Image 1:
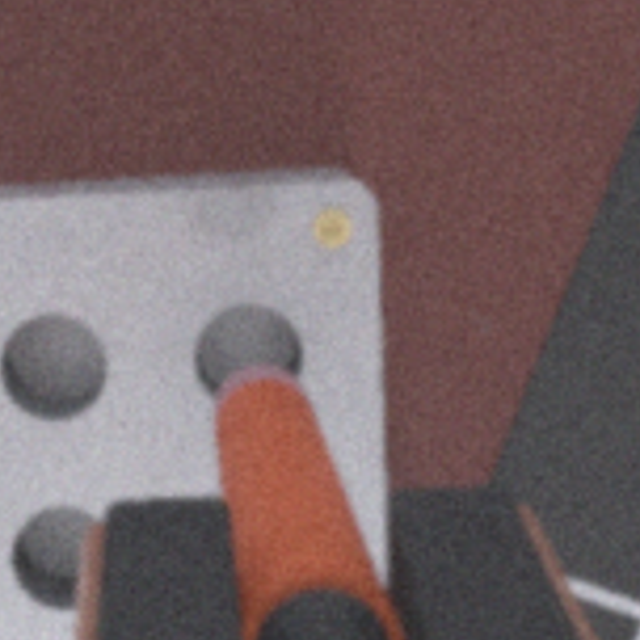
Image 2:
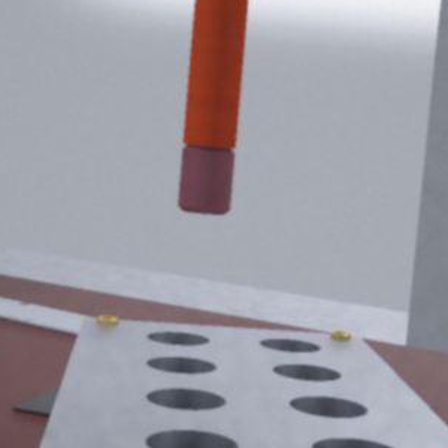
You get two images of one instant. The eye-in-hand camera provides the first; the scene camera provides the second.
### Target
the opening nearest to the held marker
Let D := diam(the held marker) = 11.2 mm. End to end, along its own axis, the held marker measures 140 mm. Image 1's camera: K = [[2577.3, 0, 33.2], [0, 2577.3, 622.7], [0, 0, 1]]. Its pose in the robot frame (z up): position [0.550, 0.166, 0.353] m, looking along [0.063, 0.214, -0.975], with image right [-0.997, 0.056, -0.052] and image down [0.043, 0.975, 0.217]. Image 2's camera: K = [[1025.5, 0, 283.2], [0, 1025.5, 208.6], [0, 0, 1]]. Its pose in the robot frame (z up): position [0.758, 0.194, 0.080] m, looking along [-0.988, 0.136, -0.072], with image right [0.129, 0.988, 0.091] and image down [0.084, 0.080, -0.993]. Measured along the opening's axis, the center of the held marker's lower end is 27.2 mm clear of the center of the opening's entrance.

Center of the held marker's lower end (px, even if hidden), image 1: (261, 413)
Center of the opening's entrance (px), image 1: (248, 358)
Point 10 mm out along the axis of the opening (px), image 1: (251, 367)
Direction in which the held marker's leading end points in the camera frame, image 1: [0.05, -0.22, 0.97]
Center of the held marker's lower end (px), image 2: (203, 212)
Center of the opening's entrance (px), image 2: (178, 338)
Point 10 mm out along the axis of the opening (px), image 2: (182, 292)
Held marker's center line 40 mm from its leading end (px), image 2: (219, 21)
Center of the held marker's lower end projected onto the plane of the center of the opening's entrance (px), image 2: (192, 338)
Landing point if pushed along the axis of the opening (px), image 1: (254, 382)

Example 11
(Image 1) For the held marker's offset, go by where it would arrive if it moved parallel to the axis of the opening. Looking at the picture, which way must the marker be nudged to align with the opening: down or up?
Up

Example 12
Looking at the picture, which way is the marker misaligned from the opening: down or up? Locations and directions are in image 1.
Down
